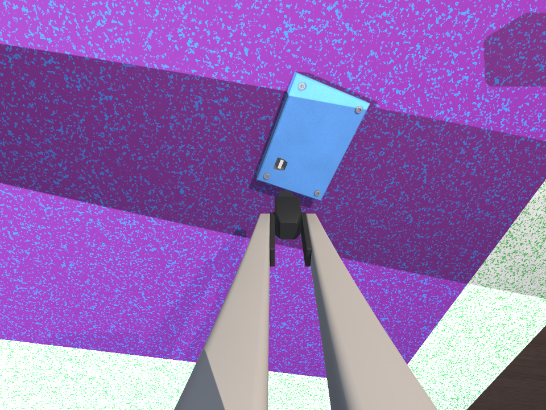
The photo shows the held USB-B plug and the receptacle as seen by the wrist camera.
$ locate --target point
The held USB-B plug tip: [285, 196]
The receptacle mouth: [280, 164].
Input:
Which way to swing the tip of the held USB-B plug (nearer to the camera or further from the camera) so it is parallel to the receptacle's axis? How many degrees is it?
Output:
further, 2°
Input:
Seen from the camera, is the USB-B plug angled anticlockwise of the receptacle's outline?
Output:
Yes
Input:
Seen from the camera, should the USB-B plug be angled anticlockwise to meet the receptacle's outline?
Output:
No
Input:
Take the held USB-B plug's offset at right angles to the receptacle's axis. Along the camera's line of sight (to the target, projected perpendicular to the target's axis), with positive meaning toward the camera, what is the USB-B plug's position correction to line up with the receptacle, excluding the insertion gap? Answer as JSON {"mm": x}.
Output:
{"mm": 1}
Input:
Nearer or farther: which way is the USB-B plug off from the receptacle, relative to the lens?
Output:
Farther
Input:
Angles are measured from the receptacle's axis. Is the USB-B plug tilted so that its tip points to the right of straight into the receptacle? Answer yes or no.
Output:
yes
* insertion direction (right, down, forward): [-0.03, -0.48, 0.88]
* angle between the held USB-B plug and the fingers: 0°
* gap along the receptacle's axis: 45 mm
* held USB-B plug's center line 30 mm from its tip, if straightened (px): [290, 226]
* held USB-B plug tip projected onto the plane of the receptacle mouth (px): [281, 166]
